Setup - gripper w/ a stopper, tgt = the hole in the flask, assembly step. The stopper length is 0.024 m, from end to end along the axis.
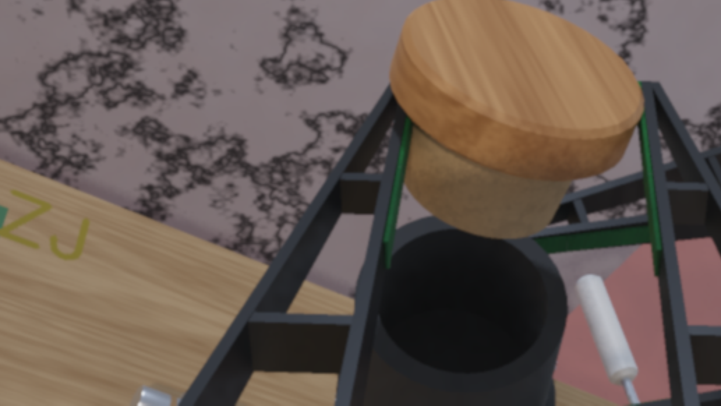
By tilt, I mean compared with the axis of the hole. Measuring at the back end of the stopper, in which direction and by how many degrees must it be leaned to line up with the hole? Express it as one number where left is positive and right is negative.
+10°

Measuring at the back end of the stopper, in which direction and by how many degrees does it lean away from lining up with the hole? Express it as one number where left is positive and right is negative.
-10°

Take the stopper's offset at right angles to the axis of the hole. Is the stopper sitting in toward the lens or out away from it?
out

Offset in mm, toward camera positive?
-11.1 mm

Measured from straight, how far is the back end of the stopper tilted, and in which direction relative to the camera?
16°, away from the camera

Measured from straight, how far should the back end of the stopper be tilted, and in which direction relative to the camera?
16°, toward the camera

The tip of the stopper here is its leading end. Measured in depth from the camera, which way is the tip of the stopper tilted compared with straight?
Toward the camera
